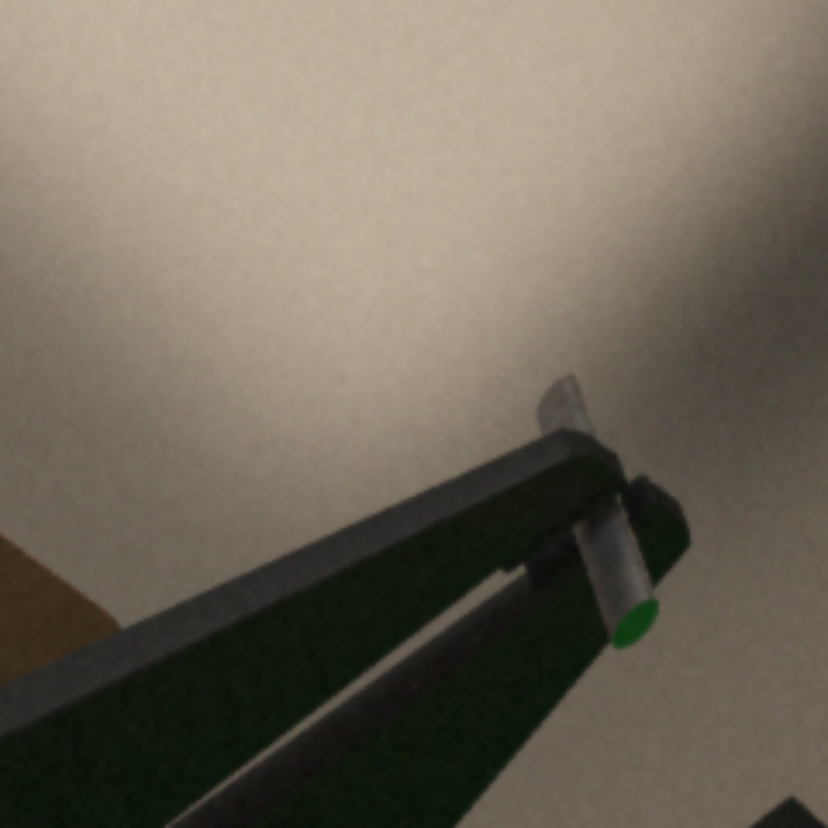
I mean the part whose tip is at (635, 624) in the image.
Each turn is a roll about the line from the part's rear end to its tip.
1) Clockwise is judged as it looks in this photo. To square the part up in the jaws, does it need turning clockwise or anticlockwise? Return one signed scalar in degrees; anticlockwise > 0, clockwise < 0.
-15
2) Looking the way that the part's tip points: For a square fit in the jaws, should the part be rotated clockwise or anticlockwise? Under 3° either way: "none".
Anticlockwise
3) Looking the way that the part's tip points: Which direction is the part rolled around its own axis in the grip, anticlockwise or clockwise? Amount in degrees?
15° clockwise
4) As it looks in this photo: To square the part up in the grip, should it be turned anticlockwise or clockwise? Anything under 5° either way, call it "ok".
Clockwise
